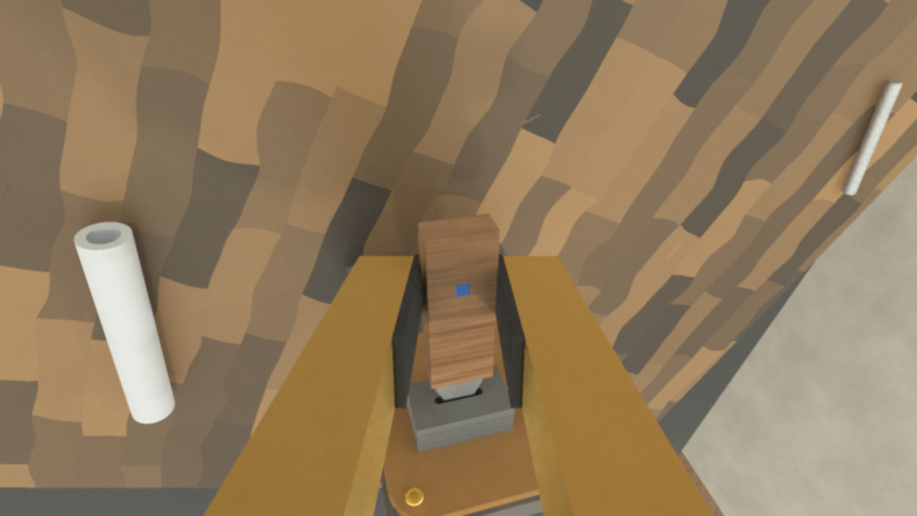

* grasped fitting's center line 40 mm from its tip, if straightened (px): (458, 268)
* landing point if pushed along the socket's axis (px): (458, 395)
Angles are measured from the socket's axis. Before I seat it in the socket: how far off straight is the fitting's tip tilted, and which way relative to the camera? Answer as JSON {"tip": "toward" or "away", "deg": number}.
{"tip": "toward", "deg": 5}
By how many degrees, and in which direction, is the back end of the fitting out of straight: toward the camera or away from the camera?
5°, away from the camera
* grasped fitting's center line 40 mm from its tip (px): (458, 257)
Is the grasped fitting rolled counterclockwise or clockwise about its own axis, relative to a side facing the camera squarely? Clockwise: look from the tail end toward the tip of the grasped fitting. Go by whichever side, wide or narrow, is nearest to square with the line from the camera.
counterclockwise
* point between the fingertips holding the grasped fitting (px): (458, 279)
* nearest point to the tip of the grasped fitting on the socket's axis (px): (458, 395)
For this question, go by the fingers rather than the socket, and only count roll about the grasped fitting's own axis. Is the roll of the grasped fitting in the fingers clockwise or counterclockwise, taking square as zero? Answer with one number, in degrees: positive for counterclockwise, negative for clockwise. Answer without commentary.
15
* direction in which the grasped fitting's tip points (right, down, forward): [0.00, 0.84, 0.55]
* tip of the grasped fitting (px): (458, 395)
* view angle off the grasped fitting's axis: 42 degrees
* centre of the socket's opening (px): (458, 395)
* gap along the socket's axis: 0.2 mm
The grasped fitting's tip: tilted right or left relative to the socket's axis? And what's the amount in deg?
0 degrees
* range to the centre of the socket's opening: 13.3 cm
